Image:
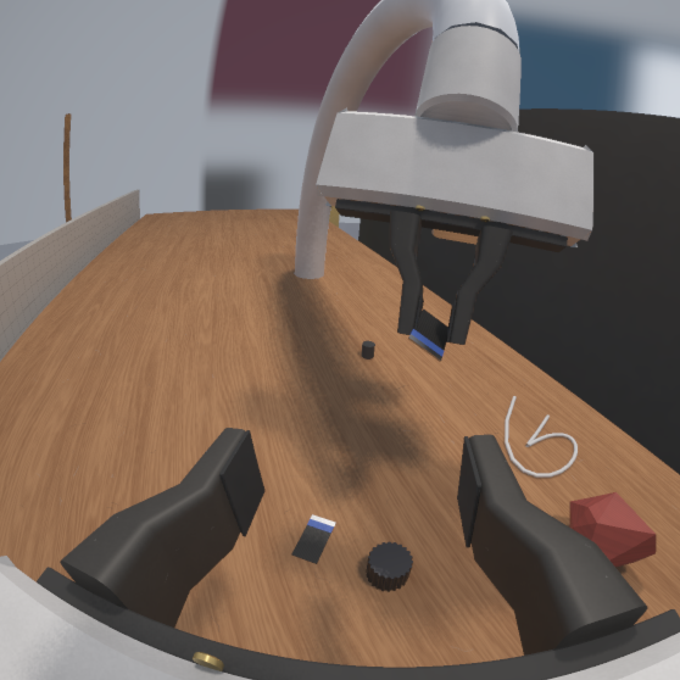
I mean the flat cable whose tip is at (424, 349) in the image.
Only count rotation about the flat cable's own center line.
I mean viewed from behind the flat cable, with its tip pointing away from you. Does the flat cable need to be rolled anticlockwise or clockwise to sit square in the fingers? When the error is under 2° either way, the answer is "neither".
clockwise
